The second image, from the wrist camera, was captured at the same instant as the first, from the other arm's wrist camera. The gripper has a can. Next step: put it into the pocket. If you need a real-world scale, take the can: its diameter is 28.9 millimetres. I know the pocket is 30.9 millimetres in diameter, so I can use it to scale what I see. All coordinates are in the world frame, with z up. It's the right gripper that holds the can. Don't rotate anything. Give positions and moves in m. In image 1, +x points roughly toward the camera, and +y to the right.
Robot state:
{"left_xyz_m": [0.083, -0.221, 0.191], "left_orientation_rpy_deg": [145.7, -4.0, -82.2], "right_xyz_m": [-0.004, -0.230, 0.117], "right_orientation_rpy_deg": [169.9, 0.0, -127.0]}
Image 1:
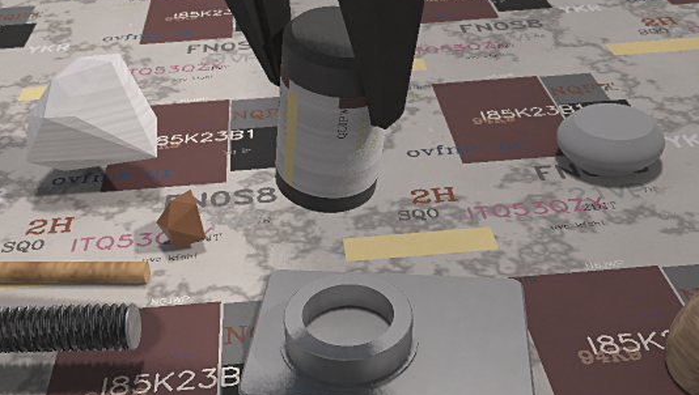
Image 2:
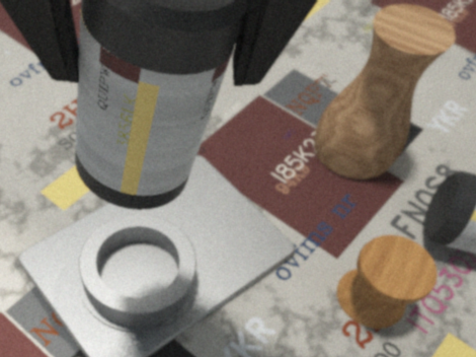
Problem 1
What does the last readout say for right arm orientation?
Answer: [169.9, 0.0, -127.0]
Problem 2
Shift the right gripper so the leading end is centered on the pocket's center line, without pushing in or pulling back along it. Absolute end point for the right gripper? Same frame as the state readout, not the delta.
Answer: [-0.010, -0.226, 0.117]
